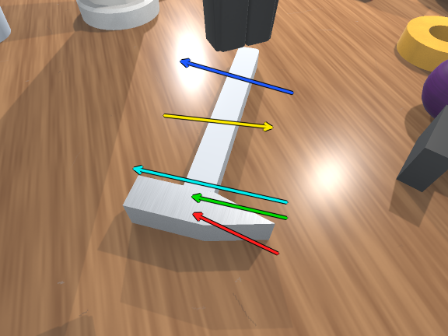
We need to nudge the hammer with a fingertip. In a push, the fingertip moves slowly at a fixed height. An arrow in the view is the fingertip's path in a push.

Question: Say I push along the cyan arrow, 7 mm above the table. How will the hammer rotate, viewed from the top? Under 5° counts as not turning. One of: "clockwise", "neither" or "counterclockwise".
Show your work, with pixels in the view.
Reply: The push goes from [286, 202] to [134, 168].
In the view, it goes mostly left.
The center of mass is at [193, 197].
The push's line passes above the center of mass.
Pushing left, above the center of mass, turns it counterclockwise.
Answer: counterclockwise
